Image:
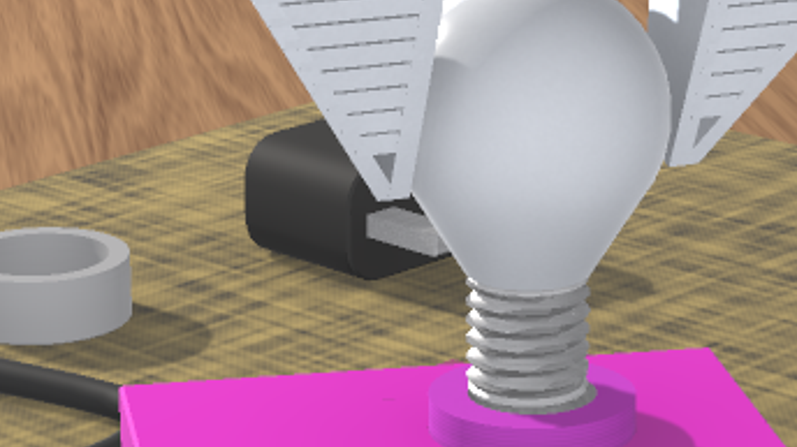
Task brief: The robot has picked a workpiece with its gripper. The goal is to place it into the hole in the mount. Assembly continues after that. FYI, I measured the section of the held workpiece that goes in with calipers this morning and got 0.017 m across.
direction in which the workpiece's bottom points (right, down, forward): [0.02, 0.94, 0.34]
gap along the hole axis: 0.1 mm
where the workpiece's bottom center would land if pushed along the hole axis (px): (527, 390)
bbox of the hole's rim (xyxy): [467, 370, 596, 414]

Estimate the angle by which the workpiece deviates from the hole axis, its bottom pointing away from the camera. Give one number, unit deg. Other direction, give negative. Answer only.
0
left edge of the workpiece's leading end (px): (471, 388)
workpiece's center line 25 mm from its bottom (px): (528, 213)

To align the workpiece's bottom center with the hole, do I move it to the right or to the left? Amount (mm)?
0.6 mm right

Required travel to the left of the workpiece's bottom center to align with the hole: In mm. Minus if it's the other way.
-0.6
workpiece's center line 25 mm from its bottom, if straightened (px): (528, 213)
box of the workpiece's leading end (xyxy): [471, 370, 583, 408]
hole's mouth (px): (531, 391)
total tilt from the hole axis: 0°
